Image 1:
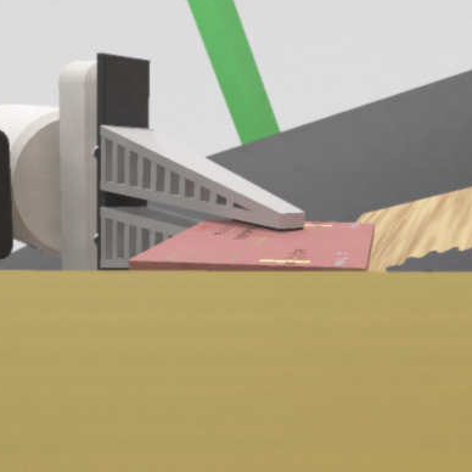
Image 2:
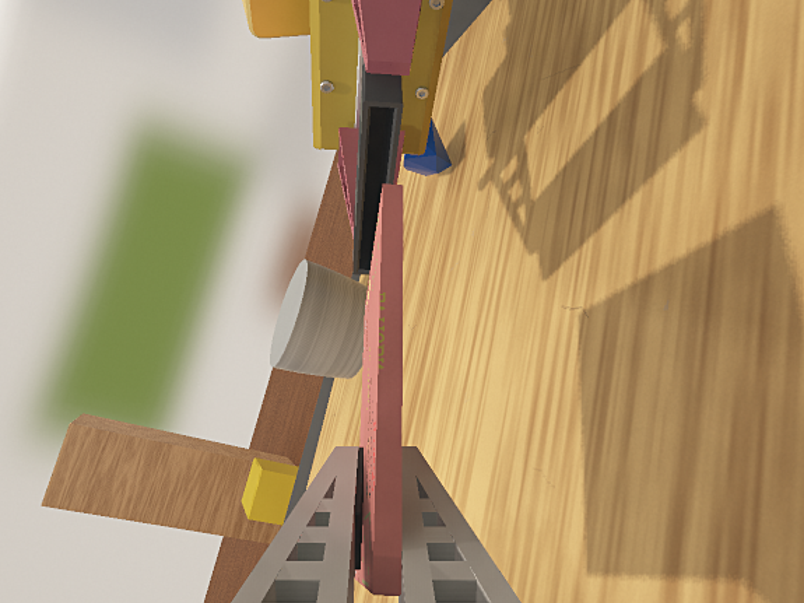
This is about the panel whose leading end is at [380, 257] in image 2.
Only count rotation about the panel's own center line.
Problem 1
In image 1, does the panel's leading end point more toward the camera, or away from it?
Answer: Toward
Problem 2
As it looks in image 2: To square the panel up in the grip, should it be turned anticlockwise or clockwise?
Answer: Anticlockwise
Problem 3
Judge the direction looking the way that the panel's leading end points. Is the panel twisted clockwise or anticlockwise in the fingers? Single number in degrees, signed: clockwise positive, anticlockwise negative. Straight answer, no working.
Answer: 4.4
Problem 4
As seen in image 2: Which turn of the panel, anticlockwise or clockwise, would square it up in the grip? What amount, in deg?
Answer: Anticlockwise, 4.4°
